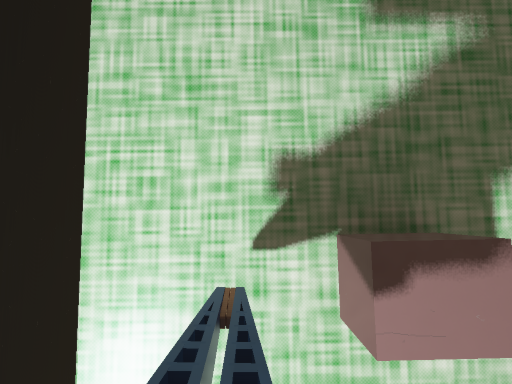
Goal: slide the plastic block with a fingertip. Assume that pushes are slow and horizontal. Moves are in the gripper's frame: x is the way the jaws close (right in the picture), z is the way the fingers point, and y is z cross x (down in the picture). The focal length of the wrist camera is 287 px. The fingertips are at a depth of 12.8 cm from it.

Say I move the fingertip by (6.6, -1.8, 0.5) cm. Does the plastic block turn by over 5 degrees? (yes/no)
yes
